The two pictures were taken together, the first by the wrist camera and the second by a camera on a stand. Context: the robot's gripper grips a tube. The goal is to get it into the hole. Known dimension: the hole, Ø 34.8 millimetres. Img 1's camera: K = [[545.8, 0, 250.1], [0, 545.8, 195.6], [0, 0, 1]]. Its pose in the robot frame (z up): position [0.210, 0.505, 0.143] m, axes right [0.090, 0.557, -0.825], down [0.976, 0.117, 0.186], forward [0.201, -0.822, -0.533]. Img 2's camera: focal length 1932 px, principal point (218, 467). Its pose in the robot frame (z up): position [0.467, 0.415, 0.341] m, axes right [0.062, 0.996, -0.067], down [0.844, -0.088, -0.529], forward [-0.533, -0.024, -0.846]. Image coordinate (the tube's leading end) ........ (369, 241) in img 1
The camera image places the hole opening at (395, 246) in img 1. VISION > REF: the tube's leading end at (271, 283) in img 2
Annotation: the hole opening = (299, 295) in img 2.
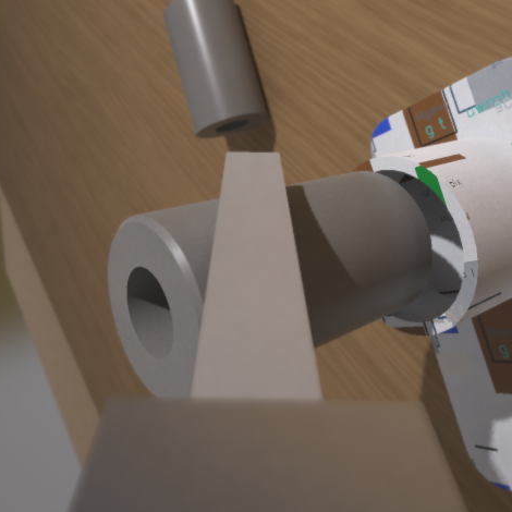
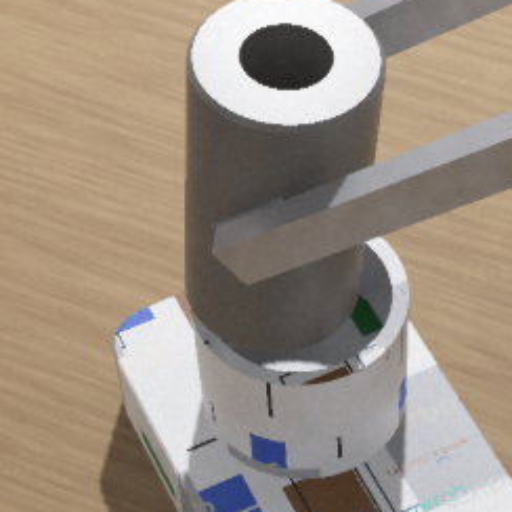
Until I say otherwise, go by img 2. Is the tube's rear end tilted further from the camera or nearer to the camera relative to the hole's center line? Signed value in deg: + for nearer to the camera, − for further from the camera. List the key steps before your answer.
If it were straight, the tube would be seen about 37° from end-on
It's seen about 40° from end-on
Its rear end leans 40 - 37 = 3° further from the camera, so its leading end points nearer to the camera
Answer: -3
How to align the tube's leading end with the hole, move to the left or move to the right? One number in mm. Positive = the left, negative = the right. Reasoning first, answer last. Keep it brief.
Leading end at (271, 283), hole at (299, 295)
Gap along the axis ≈ 3.2 mm
Pushed straight in, it lands at (272, 293)
Its miss has a component of 26.5 px to the left
Scale that way ≈ 5.36 px/mm
Offset = 26.5 / 5.36 = 4.9 mm
Answer: -4.9
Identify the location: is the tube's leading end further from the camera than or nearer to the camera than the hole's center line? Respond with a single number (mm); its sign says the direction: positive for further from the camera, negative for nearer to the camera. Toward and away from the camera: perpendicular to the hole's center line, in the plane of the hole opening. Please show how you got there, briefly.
Img 2: leading end at (271, 283), hole at (299, 295)
Img 1: leading end at (369, 241), hole at (395, 246)
Let g be the gap along the axis, d the offset away from img 2's camera, and s the offset to the right in img 2
s ≈ -4.9 mm
In img 2 it looks 2.5 mm out along the axis: 0.6 g + 0.8 d + 0.01 s = 2.5
In img 1 it looks 5.1 mm out along the axis: 0.71 g - 0.32 d - 0.63 s = 5.1
Solving: g = 3.2 mm, d = 0.8 mm
Answer: 0.8
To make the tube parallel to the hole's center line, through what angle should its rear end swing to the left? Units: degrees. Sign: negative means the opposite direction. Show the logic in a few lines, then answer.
Leading end at (271, 283)
50 mm back along its center line: (284, 86)
If it were straight, that would be at (258, 96)
The difference has a component of 26.7 px to the right
At about 6.11 px/mm, that's 26.7 / 6.11 = 4.4 mm
Its rear end leans asin(4.4 / 50) = 5° that way, so its leading end points to the left
Answer: 5
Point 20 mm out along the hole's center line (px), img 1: (329, 269)
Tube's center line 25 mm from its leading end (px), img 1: (289, 267)
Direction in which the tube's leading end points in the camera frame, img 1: [0.78, -0.16, 0.61]
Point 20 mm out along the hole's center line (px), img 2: (295, 227)
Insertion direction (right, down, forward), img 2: [0.07, 0.53, 0.85]
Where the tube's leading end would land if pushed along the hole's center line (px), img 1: (379, 238)
